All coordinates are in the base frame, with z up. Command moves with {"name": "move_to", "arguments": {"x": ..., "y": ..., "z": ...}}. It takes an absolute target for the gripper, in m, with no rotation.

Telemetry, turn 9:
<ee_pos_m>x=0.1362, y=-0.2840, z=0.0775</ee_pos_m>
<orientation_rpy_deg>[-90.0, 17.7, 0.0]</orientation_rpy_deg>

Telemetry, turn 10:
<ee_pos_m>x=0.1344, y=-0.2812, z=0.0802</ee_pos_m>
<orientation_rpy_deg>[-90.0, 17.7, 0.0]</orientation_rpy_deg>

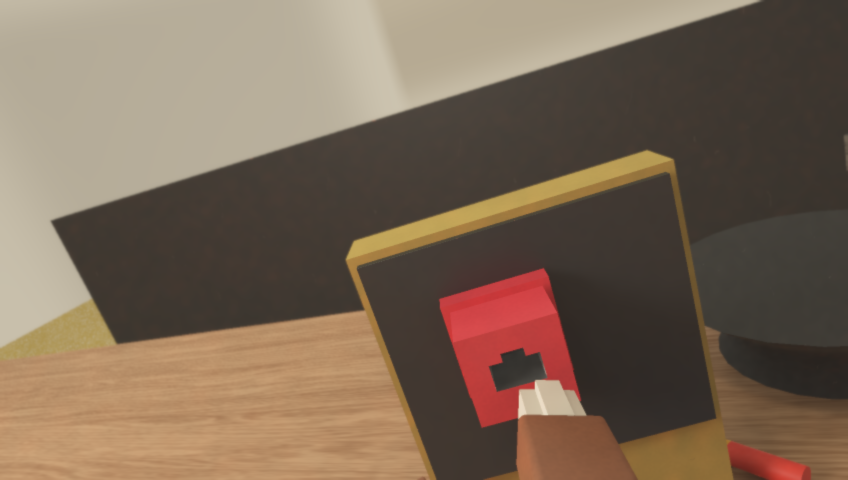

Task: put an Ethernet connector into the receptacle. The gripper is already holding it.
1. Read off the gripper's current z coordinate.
0.0802

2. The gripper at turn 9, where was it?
x=0.1362, y=-0.2840, z=0.0775
